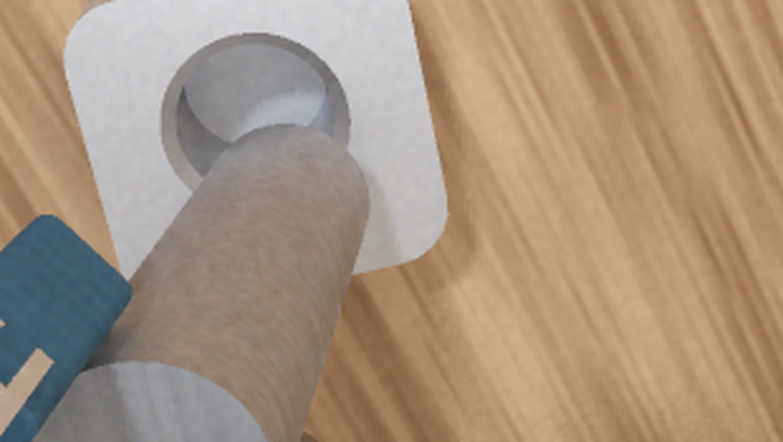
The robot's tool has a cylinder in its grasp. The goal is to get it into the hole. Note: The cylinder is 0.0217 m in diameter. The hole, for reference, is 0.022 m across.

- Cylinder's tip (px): (288, 202)
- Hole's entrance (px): (256, 125)
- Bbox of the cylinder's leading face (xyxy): [207, 123, 369, 279]
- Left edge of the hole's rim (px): (174, 128)
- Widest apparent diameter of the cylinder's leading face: 164 px
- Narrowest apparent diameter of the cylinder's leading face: 153 px
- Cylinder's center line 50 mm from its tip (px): (217, 344)
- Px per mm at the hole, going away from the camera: 7.0
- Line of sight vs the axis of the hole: 15°
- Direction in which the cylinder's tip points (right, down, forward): [0.00, -0.28, 0.96]
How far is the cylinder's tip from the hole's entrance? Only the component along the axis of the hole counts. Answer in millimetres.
Hard to tell when looking along the axis: roughly 2 to 24 mm. A side view would settle it.
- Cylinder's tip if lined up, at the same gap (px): (256, 146)
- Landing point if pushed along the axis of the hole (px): (286, 179)
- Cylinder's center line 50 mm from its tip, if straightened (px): (299, 351)
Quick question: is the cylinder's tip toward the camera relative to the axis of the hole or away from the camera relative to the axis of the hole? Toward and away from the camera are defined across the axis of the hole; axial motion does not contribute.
Away
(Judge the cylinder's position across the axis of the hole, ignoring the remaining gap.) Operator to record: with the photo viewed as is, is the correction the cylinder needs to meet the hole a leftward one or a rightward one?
Leftward
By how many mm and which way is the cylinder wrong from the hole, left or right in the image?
3.9 mm right
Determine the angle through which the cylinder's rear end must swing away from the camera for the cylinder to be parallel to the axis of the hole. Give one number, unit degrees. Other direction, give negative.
1
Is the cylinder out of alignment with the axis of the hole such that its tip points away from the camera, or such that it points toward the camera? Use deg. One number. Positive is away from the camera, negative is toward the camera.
1
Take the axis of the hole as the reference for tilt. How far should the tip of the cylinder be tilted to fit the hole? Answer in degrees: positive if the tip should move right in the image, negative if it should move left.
-9°
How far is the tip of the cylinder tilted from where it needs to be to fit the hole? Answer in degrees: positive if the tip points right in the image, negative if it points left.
+9°
